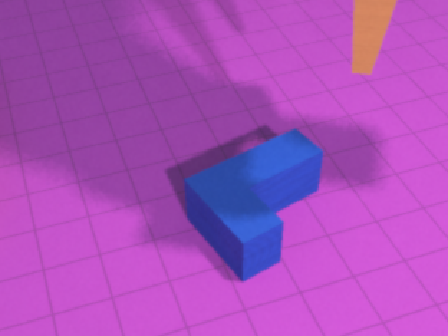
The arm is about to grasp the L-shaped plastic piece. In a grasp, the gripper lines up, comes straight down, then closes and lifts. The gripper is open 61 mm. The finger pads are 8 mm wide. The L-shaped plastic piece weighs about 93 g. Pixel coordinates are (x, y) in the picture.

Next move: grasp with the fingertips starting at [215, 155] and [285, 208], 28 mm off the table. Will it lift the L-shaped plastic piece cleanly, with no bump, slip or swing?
Yes.
